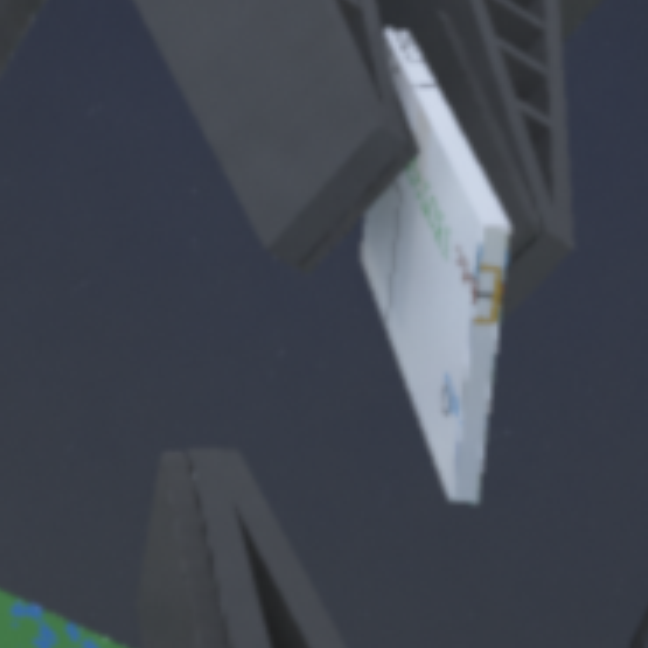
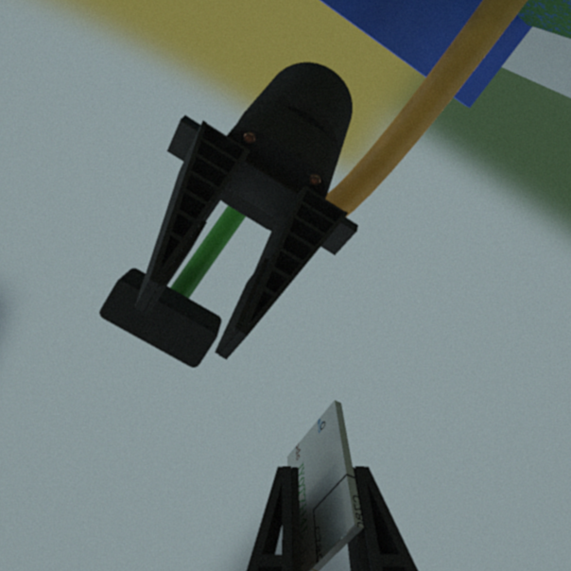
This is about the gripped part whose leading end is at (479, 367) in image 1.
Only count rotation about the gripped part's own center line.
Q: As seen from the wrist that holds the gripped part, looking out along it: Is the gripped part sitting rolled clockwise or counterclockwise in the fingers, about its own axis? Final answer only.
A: Clockwise
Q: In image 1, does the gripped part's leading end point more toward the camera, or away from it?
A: Toward
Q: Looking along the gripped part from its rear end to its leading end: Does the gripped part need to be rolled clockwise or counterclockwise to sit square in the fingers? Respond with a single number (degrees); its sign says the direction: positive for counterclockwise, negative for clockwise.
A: 31
